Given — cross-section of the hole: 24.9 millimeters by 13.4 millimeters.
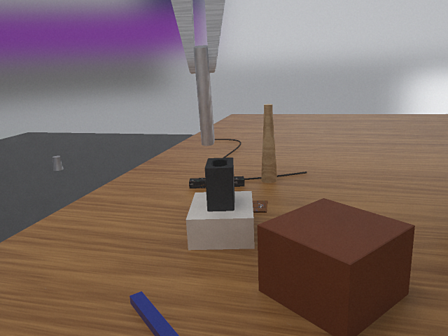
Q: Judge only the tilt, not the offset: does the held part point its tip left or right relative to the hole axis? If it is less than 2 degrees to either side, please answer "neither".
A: neither

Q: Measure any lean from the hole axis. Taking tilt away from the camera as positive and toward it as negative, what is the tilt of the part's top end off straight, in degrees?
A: -7°

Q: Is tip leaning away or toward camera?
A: away

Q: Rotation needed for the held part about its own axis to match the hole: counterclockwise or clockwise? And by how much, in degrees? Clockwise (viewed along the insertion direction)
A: 0 degrees

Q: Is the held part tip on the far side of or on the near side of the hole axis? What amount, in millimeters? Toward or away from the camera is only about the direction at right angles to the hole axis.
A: Unclear from this view: somewhere between 6.0 mm to the near side and 9.0 mm to the far side. I'd look again from closer, or from another side.
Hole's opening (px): [219, 162]
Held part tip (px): [208, 141]
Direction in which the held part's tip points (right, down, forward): [0.05, 0.92, 0.38]

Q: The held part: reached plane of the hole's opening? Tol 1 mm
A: No
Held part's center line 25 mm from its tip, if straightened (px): [206, 114]
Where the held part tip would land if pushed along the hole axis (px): [209, 162]
